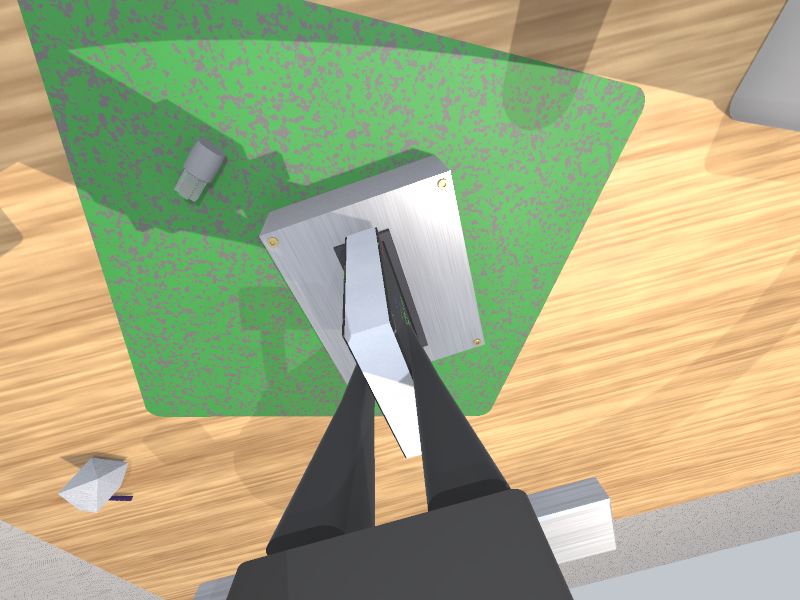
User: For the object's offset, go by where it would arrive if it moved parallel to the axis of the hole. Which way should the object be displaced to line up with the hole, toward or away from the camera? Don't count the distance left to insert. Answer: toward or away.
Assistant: away

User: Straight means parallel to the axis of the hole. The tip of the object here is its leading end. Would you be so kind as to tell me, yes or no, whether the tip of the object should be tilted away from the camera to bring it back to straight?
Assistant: No

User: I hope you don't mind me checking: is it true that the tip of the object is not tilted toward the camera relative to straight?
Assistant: Yes

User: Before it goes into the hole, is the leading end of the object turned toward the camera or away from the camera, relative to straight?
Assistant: away
